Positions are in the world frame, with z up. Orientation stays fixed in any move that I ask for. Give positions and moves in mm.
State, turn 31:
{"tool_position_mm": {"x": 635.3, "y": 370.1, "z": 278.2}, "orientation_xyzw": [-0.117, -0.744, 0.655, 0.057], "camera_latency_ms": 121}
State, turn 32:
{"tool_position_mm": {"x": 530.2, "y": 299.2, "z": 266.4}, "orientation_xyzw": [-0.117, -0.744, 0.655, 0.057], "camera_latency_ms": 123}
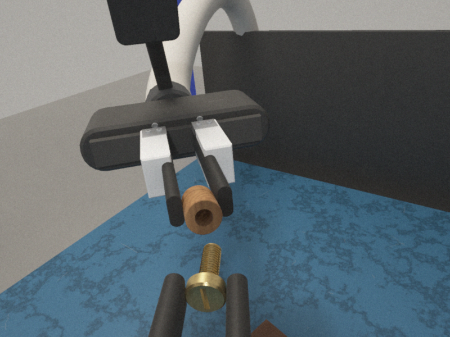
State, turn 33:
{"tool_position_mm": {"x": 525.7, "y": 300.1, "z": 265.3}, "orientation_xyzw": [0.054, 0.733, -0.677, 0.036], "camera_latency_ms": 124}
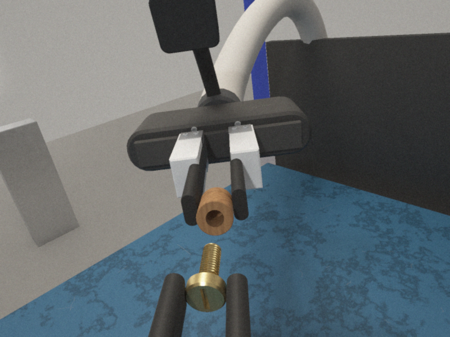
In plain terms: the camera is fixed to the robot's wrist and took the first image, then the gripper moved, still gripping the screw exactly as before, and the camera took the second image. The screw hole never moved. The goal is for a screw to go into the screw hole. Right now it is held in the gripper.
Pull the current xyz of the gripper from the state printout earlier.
{"x": 525.7, "y": 300.1, "z": 265.3}
